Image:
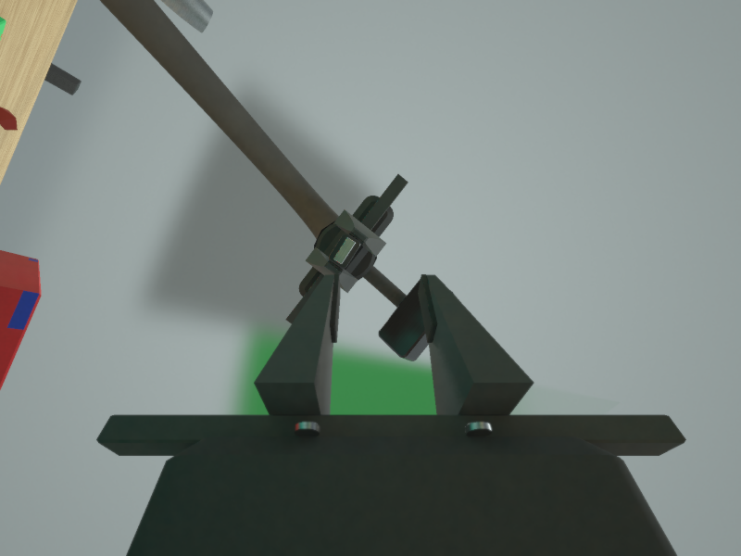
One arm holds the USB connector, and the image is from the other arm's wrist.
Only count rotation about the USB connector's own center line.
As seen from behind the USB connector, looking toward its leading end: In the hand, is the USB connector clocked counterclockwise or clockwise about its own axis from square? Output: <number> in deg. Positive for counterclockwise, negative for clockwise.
-5
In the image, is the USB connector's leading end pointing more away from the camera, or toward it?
Toward
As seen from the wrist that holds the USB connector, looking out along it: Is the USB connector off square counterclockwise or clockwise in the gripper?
Clockwise
